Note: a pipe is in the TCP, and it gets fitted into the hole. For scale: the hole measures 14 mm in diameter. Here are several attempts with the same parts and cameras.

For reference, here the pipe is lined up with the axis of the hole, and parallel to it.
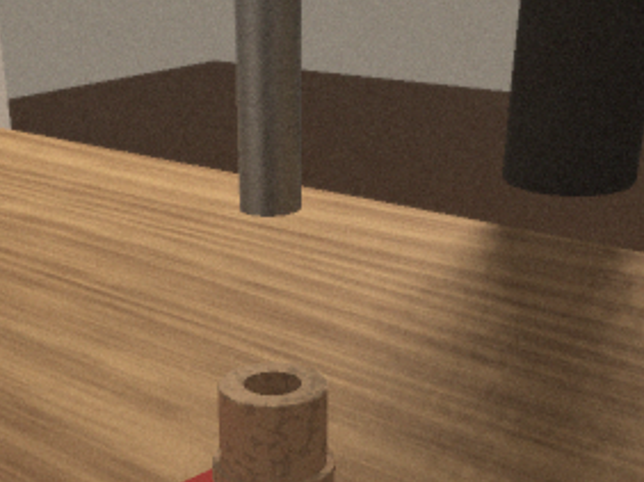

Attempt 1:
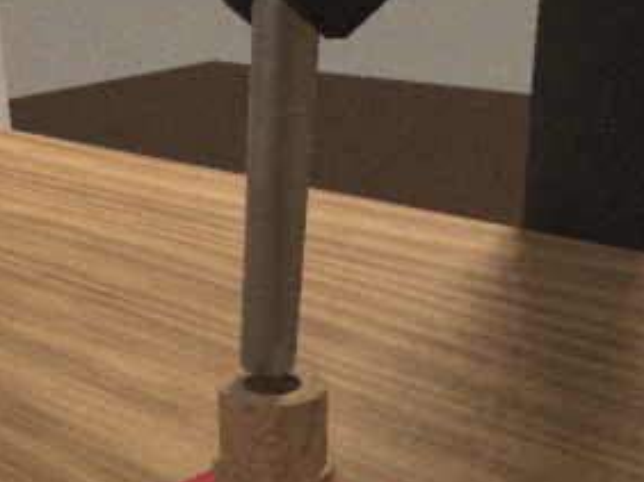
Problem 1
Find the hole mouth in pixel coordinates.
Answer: (272, 383)
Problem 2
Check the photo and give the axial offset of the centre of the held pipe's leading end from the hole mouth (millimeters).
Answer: 3.1

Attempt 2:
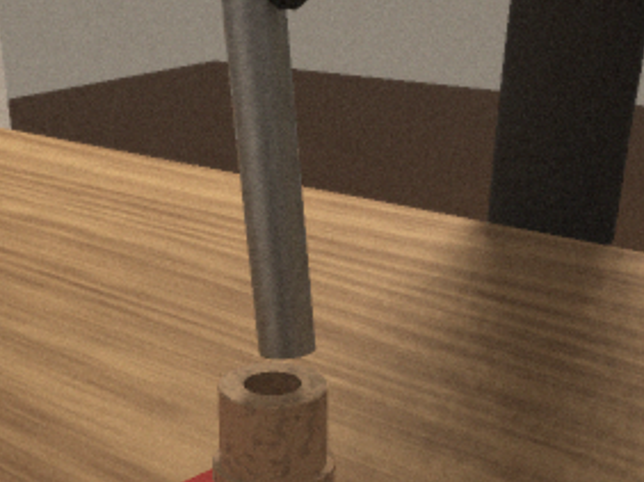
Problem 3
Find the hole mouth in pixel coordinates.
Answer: (272, 383)
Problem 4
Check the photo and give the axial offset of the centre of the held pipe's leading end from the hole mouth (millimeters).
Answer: 7.3

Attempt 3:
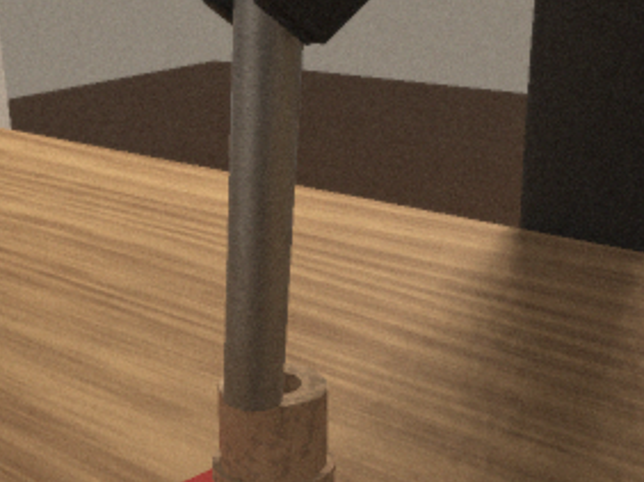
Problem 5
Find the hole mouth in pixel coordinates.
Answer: (272, 383)
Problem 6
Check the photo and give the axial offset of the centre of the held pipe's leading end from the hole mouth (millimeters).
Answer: 2.7

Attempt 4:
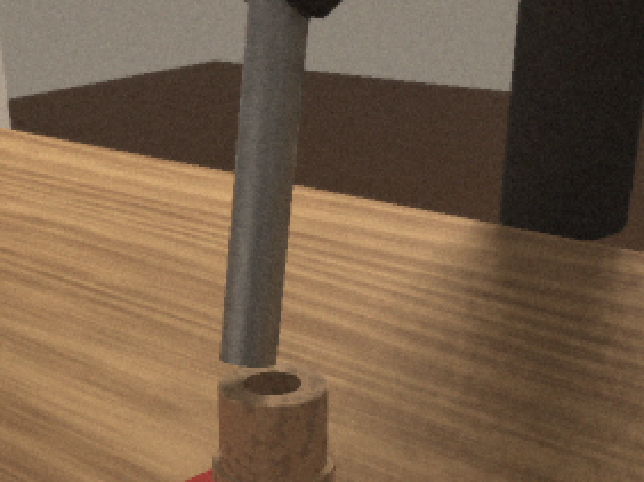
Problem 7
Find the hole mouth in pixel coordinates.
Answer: (272, 383)
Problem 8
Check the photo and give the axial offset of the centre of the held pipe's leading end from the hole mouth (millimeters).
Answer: 5.2

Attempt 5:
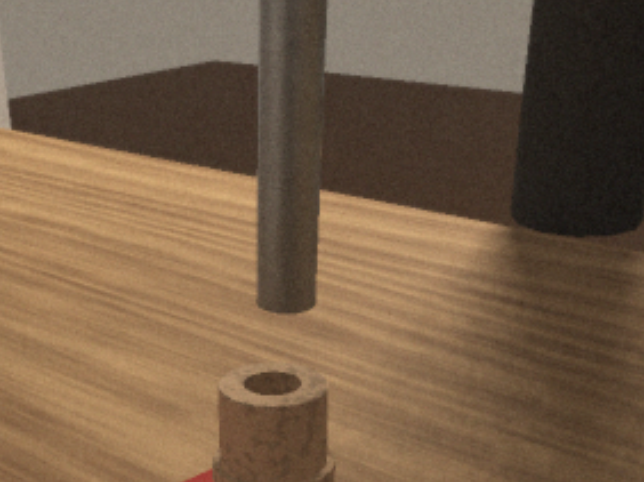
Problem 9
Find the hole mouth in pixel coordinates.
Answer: (272, 383)
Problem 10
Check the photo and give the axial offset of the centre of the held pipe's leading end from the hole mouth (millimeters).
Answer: 20.5

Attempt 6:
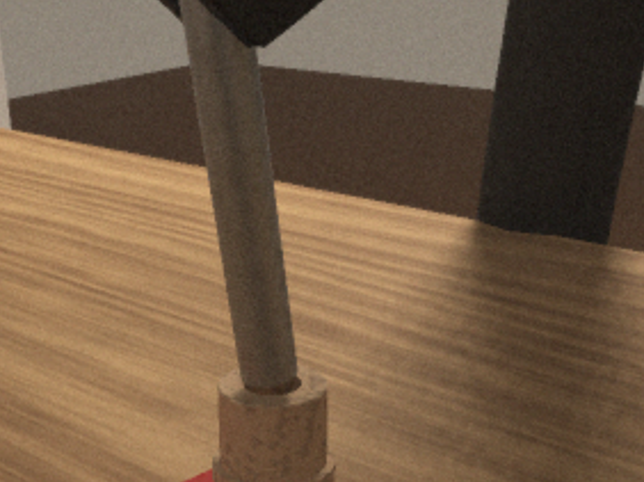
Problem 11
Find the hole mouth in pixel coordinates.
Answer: (272, 383)
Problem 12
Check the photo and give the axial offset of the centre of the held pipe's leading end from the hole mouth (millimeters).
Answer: 4.0

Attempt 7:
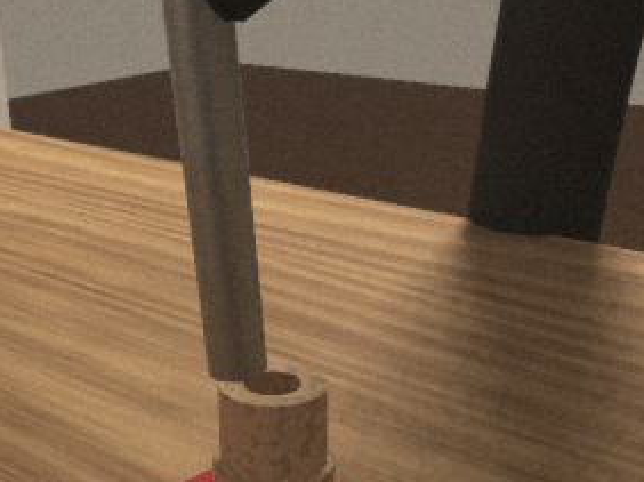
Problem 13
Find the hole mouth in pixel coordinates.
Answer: (272, 383)
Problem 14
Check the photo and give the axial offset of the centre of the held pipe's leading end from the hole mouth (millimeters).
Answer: 8.2
